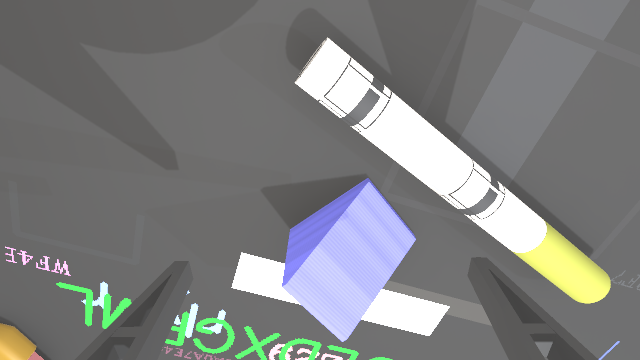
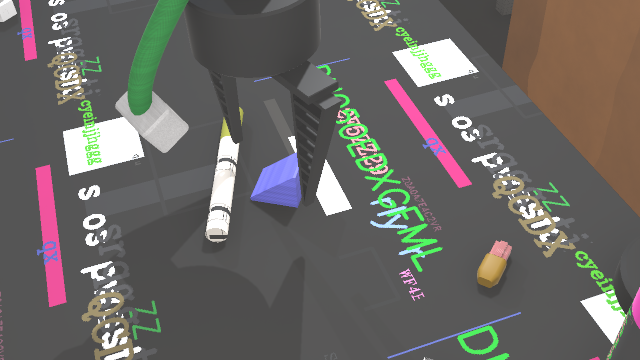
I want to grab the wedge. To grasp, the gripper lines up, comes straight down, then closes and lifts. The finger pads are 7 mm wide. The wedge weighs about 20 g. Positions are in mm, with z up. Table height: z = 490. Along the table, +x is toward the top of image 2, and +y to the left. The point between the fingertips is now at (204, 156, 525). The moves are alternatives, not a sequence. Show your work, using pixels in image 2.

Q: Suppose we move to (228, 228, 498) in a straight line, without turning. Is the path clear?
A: Path of the gripper's tip: (271, 170) to (184, 176)
Height above the table: 35 mm to 8 mm
After 66 mm, a finger hits the marker at (226, 206).
Answer: No.

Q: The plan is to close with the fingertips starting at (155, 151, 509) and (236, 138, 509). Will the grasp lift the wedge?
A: Open fingertips: (276, 235) and (297, 155)
Their height above the table: 19 mm
Way in: clear.
The fingers overlap it by 13 mm from their tips.
Width at the pads: 34 mm
Once gripped, the pads press on it about 5° from head-on.
Weight: about 20 g
Center of mass: (285, 179), 7 mm horizontally from the middle of where it's gripped
The pads can hold that.
Answer: Yes.
